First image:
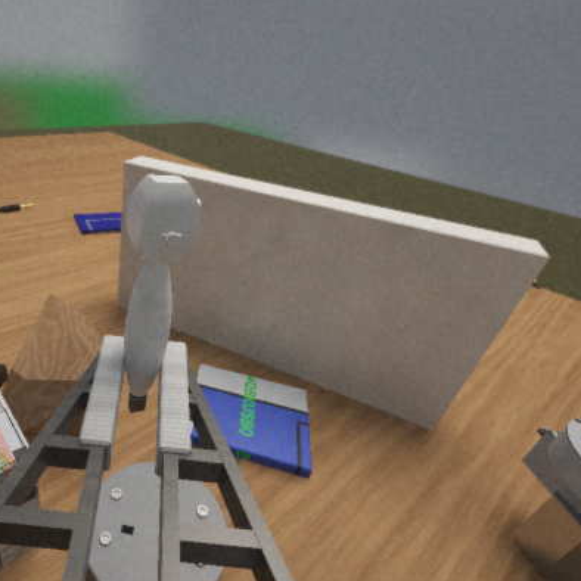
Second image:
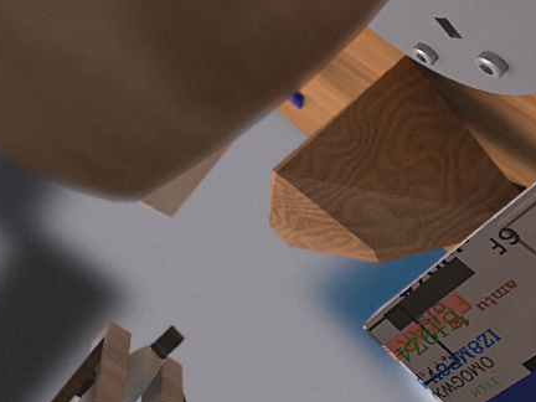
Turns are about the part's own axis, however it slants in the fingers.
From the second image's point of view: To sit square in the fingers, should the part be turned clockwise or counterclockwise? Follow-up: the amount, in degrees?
counterclockwise, 22 degrees

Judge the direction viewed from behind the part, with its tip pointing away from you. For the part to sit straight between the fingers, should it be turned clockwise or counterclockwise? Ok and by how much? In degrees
clockwise, 22 degrees

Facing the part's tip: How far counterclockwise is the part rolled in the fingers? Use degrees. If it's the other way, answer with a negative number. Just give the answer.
-22

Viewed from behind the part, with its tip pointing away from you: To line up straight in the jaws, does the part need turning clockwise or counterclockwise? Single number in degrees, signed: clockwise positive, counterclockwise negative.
22

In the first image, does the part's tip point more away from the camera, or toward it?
away
